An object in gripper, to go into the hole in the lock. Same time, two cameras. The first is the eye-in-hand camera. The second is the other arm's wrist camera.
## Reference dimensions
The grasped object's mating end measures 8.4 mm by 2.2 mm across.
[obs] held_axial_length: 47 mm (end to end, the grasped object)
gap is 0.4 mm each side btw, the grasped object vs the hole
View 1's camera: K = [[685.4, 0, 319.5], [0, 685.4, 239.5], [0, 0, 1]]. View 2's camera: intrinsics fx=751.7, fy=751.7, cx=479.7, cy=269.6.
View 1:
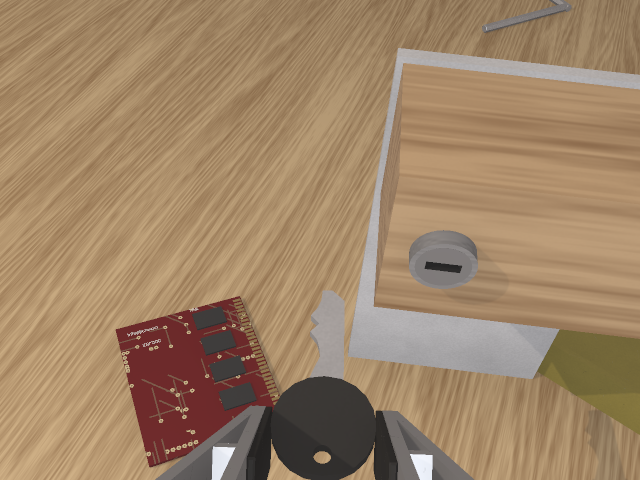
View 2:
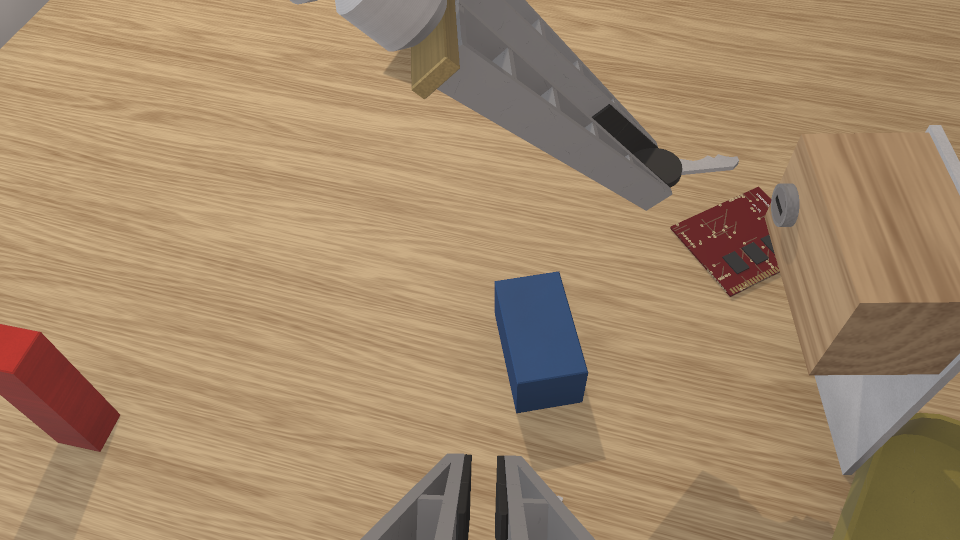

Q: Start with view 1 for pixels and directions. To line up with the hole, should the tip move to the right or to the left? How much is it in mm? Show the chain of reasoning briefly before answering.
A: Tip at (327, 293), hole at (443, 267)
Gap along the axis ≈ 9.8 mm
Pushed straight in, it lands at (331, 263)
Its miss has a component of 111.8 px to the left
Scale that way ≈ 3.92 px/mm
Offset = 111.8 / 3.92 = 28.5 mm
Final answer: Right, 28.5 mm
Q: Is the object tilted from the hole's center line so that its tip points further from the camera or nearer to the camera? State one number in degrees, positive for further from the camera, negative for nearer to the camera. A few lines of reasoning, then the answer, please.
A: If it were straight, the object would be seen about 51° from end-on
It's seen about 54° from end-on
Its rear end leans 54 - 51 = 3° further from the camera, so its tip points nearer to the camera
Final answer: -3
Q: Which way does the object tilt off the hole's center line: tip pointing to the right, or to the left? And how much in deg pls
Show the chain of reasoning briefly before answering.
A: Tip at (327, 293)
30 mm back along its center line: (324, 403)
If it were straight, that would be at (314, 399)
The difference has a component of 8.9 px to the right
At about 4.52 px/mm, that's 8.9 / 4.52 = 2.0 mm
Its rear end leans asin(2.0 / 30) = 4° that way, so its tip points to the left
Final answer: Left, 4°
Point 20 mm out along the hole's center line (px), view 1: (444, 331)
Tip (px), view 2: (737, 160)
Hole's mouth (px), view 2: (778, 205)
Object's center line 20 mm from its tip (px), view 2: (690, 165)
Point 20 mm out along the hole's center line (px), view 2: (728, 205)
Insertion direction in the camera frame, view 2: [1.00, -0.01, -0.02]
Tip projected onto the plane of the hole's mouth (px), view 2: (761, 160)
